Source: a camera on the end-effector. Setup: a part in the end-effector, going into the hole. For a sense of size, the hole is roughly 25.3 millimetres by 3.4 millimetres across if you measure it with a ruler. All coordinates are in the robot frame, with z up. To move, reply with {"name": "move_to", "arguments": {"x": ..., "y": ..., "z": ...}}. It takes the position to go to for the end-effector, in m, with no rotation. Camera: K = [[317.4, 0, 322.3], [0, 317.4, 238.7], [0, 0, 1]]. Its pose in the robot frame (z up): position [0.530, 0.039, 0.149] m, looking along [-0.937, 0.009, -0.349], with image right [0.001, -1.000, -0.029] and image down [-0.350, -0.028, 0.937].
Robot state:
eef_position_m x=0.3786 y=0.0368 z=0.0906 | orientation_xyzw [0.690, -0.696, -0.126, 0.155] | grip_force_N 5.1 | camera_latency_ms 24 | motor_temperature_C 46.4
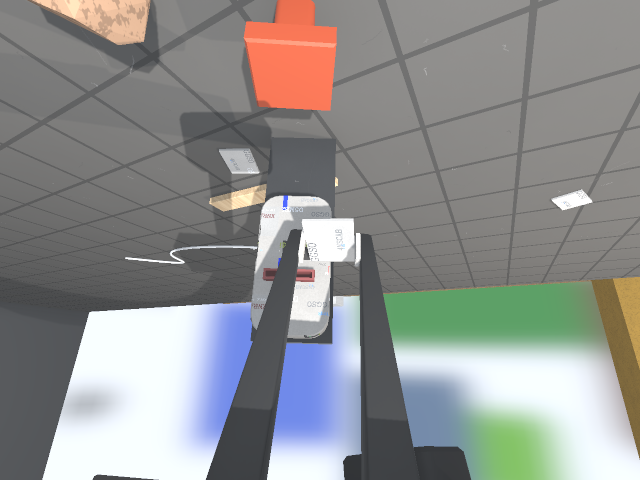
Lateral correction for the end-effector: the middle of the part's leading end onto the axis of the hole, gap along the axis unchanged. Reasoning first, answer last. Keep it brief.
Now at x=0.3786 y=0.0368 z=0.0906
Move by x=0.0000 y=0.0236 z=0.0078
x: 0.3786 + 0.0000 = 0.3786
y: 0.0368 + 0.0236 = 0.0604
z: 0.0906 + 0.0078 = 0.0984
Answer: {"name": "move_to", "arguments": {"x": 0.3786, "y": 0.0604, "z": 0.0984}}
